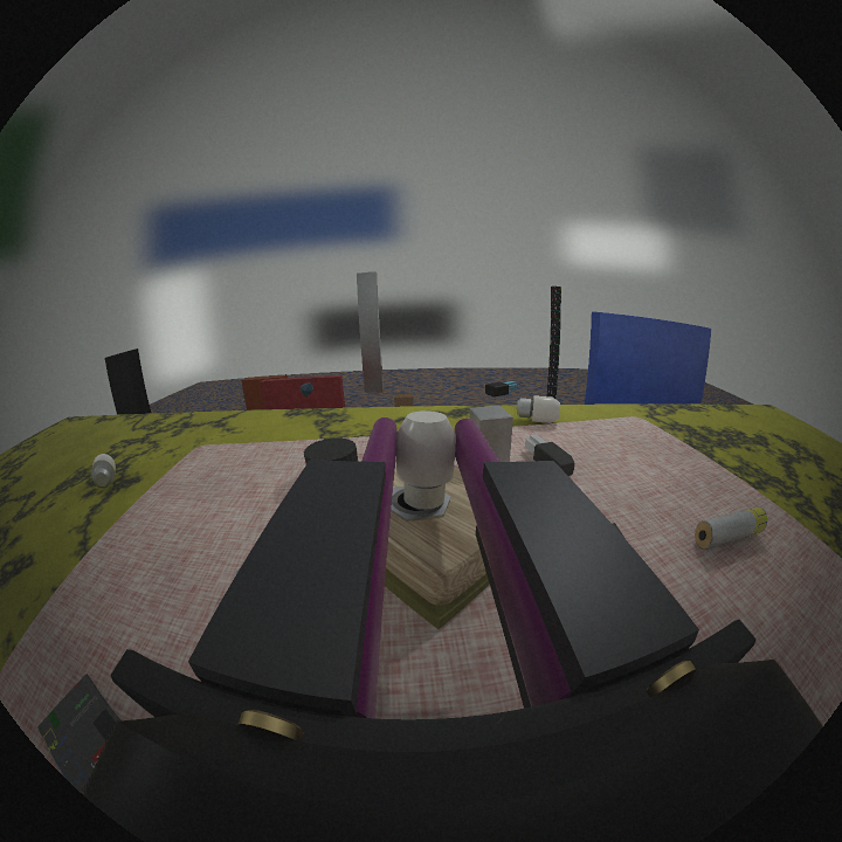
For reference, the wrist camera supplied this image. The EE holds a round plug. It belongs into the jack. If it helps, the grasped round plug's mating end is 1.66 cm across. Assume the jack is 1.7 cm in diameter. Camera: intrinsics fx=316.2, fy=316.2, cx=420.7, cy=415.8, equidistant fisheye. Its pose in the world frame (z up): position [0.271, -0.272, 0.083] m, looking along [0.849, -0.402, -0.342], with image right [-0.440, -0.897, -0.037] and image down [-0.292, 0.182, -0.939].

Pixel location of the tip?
(424, 503)
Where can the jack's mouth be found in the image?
(417, 500)
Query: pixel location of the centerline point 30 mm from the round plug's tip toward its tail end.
(426, 434)
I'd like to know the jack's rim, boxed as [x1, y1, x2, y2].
[397, 490, 437, 511]
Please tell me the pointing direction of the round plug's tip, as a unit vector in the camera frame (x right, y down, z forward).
[-0.02, 0.96, 0.29]
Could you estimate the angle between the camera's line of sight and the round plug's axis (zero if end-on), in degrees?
58°
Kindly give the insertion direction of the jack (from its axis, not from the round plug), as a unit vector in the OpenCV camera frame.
[-0.02, 0.96, 0.29]
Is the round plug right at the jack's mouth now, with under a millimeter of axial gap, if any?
Yes
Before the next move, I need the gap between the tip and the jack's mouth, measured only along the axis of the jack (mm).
0.2 mm
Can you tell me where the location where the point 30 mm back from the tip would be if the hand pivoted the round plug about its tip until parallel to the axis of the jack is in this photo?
(426, 434)
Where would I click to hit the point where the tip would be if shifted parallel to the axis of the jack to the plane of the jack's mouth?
(424, 503)
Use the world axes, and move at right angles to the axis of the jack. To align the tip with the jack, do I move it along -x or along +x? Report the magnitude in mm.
+x, 3.4 mm
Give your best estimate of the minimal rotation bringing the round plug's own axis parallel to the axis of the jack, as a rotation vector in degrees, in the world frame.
[0, 0, 0]
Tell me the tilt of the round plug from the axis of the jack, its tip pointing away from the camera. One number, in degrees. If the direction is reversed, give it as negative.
0
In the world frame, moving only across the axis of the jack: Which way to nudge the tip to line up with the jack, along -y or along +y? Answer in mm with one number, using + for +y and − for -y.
1.3
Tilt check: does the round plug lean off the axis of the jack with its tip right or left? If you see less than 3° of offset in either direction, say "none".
none
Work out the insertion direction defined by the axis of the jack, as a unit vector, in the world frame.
[-0.03, 0.08, -1.00]
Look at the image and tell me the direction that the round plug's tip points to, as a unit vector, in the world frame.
[-0.03, 0.08, -1.00]
